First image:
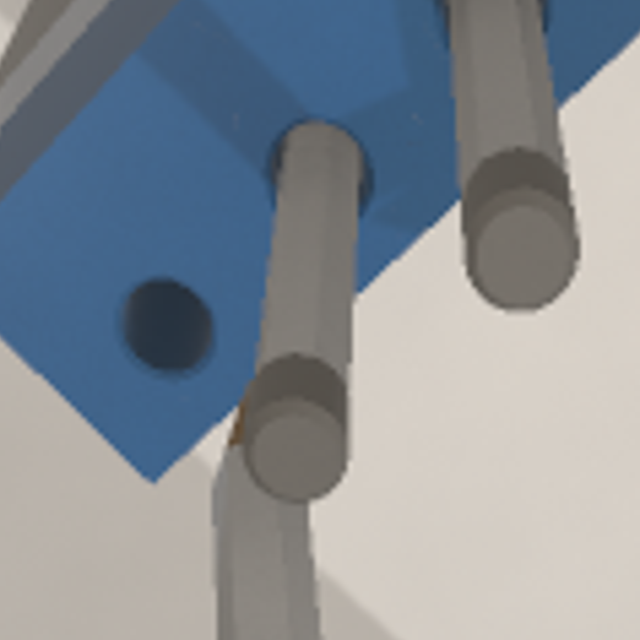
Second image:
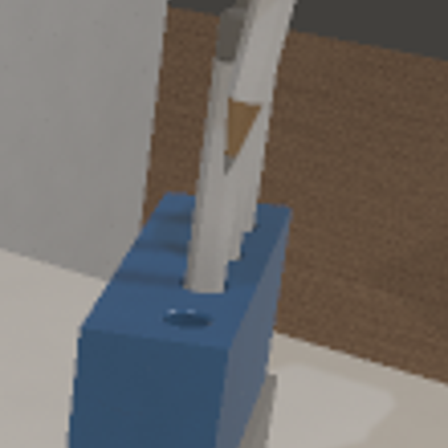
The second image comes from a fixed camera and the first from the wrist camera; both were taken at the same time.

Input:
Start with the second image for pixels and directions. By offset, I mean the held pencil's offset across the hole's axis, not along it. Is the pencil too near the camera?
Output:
No
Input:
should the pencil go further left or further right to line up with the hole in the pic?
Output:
further left
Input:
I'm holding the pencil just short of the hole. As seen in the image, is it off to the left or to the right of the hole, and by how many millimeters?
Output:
To the right, 4.4 mm
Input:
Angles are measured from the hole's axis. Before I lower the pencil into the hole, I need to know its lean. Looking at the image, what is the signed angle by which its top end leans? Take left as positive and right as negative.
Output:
-7°
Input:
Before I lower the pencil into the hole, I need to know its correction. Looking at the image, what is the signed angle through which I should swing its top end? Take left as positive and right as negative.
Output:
7°
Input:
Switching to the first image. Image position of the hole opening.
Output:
(166, 329)
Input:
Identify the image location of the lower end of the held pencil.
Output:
(251, 385)
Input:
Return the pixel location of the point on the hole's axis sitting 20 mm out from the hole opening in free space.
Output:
(150, 405)
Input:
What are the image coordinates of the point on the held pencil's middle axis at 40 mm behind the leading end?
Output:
(267, 615)
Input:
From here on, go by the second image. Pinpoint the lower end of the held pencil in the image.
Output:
(225, 173)
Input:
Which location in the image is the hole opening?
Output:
(186, 318)
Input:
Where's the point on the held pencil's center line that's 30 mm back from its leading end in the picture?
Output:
(260, 47)
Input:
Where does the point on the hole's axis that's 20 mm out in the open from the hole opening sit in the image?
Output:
(197, 237)
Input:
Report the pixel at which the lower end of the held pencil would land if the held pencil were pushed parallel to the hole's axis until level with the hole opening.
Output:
(208, 300)
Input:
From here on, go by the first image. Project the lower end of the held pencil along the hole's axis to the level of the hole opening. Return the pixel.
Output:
(266, 265)
